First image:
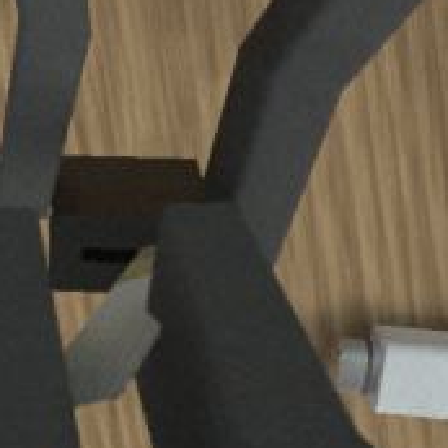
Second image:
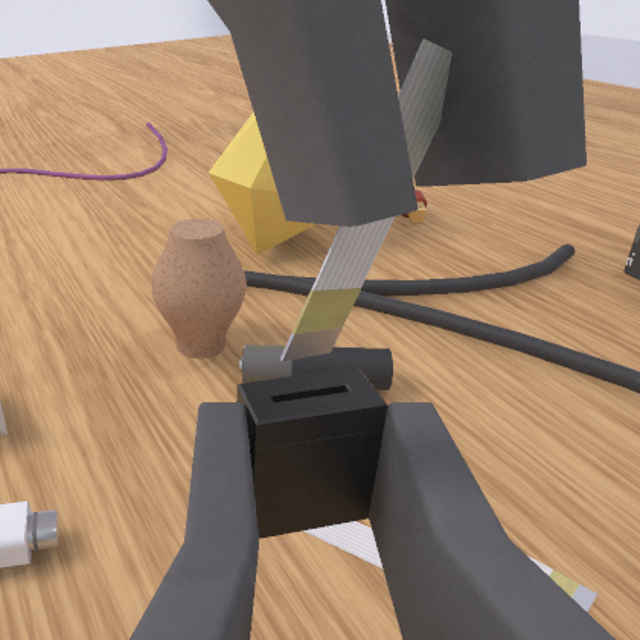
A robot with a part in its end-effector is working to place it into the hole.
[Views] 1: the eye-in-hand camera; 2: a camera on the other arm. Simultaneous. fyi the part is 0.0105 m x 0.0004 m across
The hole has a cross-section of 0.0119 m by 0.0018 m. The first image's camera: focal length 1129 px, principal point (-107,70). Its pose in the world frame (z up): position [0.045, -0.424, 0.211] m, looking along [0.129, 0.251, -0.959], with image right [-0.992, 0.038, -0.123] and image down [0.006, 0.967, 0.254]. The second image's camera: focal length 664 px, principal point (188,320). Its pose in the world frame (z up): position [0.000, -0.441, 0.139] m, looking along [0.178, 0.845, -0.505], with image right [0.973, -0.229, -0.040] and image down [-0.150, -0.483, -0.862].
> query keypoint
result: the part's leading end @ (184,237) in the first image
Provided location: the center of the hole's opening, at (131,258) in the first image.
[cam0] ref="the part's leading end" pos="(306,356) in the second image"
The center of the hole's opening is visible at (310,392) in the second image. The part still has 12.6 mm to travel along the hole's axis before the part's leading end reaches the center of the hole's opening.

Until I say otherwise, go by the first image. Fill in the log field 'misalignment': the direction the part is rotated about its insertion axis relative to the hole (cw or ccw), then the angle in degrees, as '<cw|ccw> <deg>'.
ccw 28
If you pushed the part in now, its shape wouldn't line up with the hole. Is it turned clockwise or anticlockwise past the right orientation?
It's turned anticlockwise past it.
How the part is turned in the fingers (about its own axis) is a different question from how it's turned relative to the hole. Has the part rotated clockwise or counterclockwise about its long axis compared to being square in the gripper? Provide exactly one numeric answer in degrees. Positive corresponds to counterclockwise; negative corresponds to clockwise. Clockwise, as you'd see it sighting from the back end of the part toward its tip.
28
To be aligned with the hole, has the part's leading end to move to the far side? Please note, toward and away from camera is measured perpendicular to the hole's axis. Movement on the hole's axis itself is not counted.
Yes
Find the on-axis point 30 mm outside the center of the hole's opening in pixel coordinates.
(148,383)
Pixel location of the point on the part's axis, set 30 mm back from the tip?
(98,360)
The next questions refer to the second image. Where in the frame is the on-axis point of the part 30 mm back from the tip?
(410,131)
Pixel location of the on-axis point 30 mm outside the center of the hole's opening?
(328,203)
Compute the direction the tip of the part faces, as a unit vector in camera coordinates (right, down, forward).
[-0.31, 0.86, 0.41]
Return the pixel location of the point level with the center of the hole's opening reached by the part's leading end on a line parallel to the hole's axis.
(299,431)
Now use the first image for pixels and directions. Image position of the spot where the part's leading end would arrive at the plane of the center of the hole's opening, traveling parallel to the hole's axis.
(174,196)
